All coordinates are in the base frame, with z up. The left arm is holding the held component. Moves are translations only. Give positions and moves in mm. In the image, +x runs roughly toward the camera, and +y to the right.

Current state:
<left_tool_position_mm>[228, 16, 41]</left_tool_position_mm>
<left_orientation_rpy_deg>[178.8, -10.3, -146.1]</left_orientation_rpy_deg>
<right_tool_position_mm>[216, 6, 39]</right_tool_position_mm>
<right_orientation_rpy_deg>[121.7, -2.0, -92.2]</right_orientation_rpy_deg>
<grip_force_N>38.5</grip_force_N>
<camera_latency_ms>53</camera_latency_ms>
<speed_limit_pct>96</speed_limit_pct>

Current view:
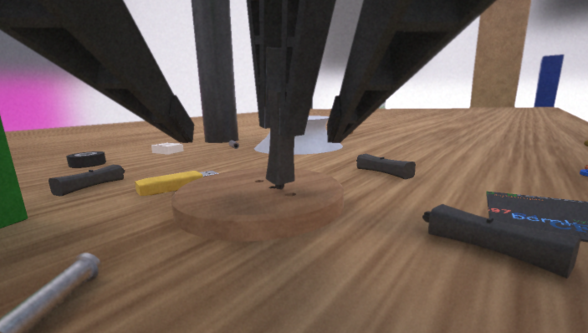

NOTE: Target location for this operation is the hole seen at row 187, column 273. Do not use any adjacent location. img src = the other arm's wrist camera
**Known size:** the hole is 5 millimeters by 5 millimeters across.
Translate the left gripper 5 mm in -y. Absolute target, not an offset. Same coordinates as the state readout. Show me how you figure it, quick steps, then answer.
Now at [228, 16, 41]
Move by [0, -5, 0]
x: 228 + 0 = 228
y: 16 - 5 = 11
z: 41 + 0 = 41
So: [228, 11, 41]
